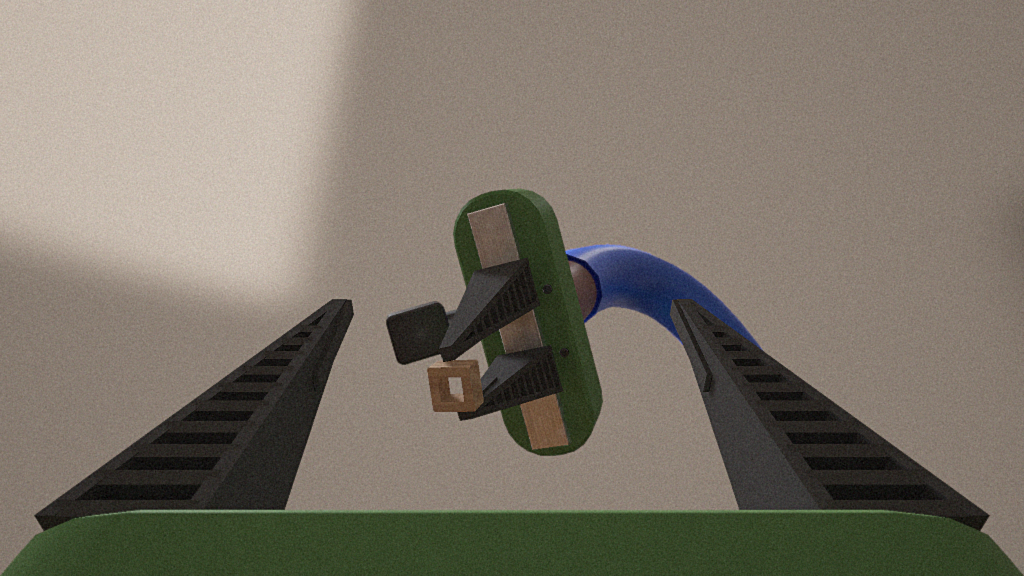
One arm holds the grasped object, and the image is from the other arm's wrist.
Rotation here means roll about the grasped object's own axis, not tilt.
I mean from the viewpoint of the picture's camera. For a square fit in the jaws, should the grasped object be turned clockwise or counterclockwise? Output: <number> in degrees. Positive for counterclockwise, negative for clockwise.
8

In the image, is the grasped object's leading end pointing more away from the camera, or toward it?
toward
